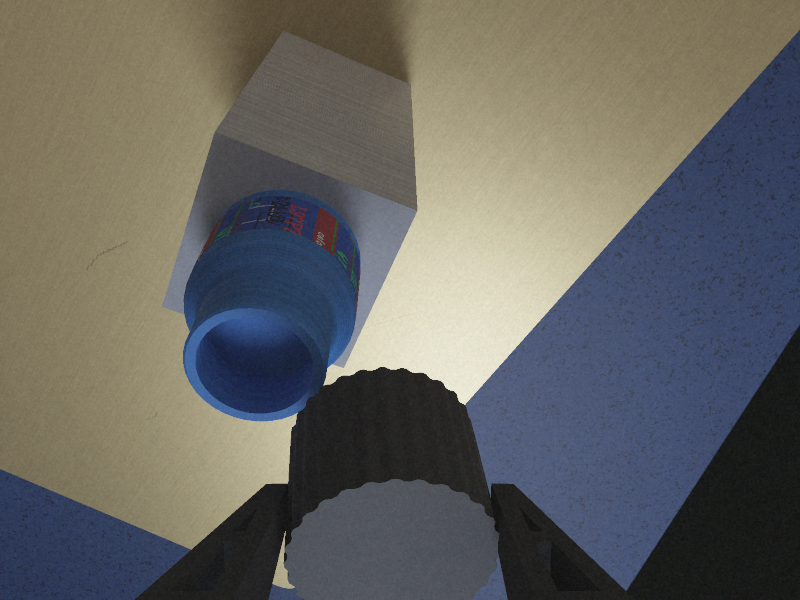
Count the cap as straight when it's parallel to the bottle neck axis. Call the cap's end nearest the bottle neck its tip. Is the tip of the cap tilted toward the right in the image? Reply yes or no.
no
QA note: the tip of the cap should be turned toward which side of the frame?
Right
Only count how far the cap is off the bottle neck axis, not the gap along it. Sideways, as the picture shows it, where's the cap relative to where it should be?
Too far right
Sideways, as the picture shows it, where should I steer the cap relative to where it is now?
Further left
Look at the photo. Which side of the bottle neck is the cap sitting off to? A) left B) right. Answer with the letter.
B
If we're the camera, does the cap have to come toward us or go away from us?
toward us
